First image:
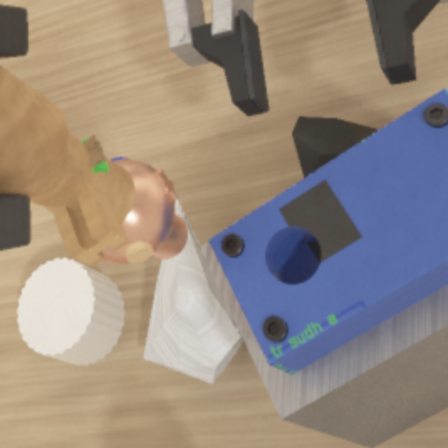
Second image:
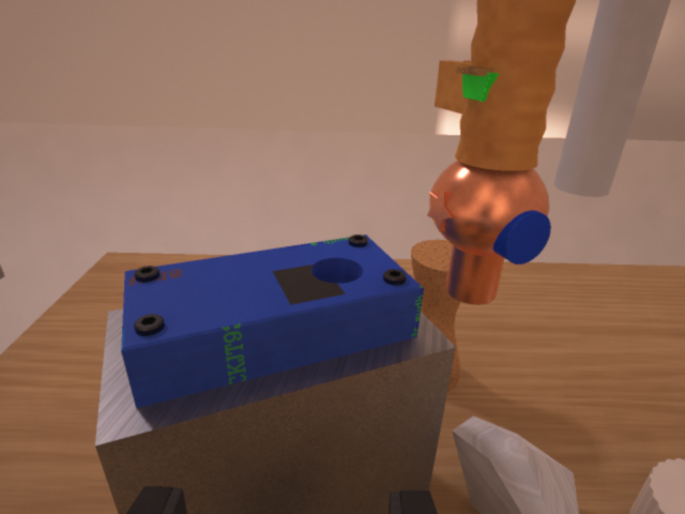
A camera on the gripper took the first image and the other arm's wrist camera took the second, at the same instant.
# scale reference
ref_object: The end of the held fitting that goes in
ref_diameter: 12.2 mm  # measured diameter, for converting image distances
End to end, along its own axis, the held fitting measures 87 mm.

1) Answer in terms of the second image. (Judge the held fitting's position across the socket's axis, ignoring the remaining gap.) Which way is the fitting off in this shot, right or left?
It's off to the right.
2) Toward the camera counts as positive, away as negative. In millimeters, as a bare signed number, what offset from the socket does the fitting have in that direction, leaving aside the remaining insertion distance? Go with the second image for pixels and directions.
4.1
